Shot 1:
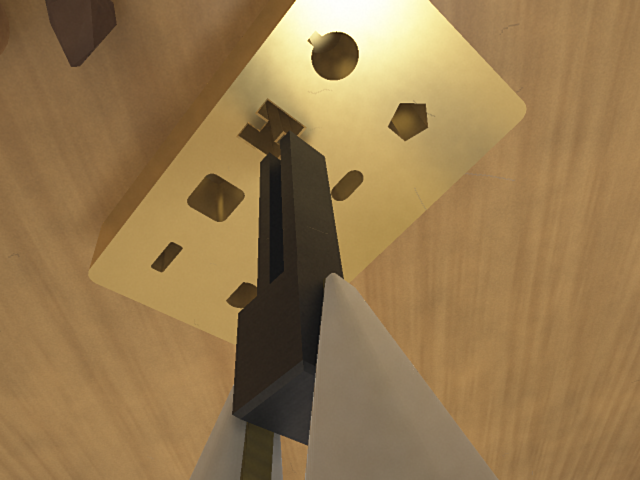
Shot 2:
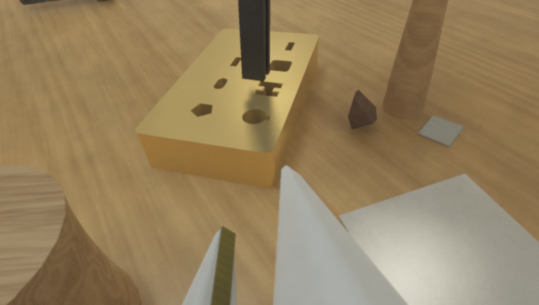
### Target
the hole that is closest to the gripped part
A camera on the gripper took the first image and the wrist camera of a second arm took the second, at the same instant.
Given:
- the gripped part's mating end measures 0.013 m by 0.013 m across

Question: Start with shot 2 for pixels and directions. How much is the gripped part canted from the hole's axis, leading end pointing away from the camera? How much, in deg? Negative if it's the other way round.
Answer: -5
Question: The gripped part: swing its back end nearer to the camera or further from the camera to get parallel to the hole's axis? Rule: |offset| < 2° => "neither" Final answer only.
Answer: Nearer
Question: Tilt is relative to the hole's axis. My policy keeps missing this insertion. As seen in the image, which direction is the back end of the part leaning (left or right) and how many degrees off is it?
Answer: Right, 4 degrees
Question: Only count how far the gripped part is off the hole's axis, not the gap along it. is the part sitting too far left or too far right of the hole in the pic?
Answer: too far left
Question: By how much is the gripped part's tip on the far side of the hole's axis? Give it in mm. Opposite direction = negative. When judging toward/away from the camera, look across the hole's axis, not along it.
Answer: +3
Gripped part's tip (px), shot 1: (292, 159)
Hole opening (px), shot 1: (271, 132)
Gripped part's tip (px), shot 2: (256, 75)
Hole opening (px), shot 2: (268, 88)
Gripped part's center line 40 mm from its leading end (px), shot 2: (254, 2)
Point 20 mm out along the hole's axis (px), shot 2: (266, 57)
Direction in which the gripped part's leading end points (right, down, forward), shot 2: [0.00, 0.79, 0.62]
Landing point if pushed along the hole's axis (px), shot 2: (257, 87)
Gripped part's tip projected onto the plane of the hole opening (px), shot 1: (289, 146)
